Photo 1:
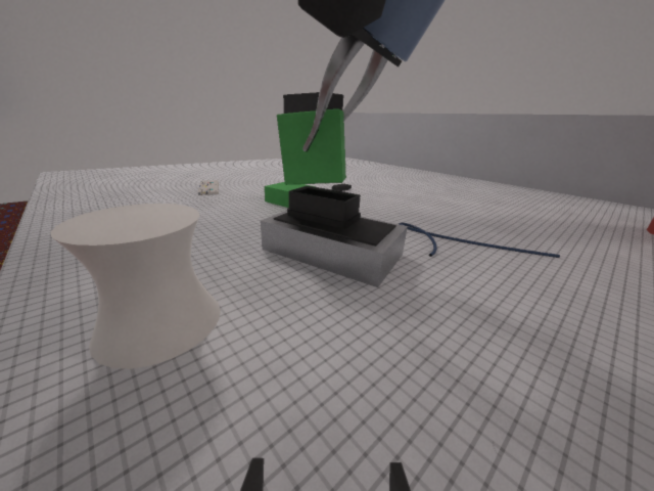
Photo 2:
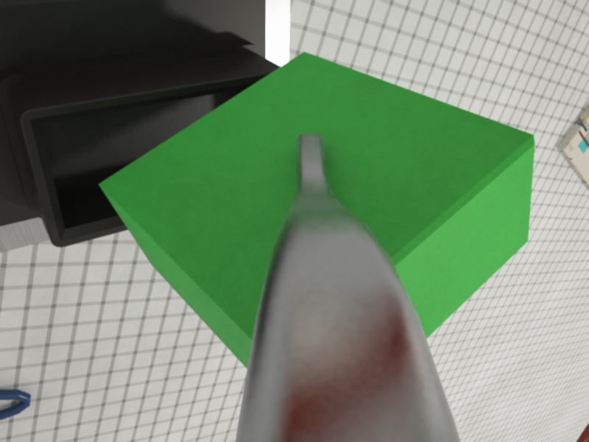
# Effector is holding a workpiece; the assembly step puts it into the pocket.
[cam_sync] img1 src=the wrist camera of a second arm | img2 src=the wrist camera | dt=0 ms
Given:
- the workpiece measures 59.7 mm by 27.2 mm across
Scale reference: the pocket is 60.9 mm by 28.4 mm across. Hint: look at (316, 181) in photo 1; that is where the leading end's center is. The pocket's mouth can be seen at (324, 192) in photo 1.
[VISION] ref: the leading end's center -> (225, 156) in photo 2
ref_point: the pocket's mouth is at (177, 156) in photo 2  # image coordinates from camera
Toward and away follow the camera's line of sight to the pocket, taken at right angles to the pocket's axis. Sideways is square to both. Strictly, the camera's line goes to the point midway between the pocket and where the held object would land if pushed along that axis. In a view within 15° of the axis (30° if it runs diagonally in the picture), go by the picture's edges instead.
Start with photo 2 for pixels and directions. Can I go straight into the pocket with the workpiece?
No. Tilt the workpiece's back end 6 deg toward the bottom of the picture and 4 deg toward the viewer, pivoting on its leading end. Turn it 20 deg clockwise, as seen from its back end. Move the workpiece 8.5 mm toward the bottom of the picture and 3.4 mm toward the viewer. Then push it straight in.

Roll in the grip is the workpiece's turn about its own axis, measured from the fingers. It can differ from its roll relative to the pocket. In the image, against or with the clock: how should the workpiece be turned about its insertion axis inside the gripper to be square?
with the clock
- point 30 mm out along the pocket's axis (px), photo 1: (325, 163)
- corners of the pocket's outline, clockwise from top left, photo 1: (292, 190), (307, 186), (356, 194), (344, 200)
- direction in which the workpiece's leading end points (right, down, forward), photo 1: [0.06, 0.93, 0.36]
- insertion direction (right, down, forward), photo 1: [-0.04, 0.91, 0.41]
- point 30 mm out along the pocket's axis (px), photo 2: (227, 208)
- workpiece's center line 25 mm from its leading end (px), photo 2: (286, 196)
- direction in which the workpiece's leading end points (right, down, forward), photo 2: [-0.61, -0.43, 0.66]
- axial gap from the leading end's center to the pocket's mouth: 10.6 mm
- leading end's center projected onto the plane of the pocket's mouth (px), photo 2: (208, 141)
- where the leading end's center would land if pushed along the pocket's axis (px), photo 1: (316, 191)

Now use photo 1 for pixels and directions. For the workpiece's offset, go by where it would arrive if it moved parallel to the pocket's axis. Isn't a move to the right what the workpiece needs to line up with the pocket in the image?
Yes

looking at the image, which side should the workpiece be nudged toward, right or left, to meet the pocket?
right
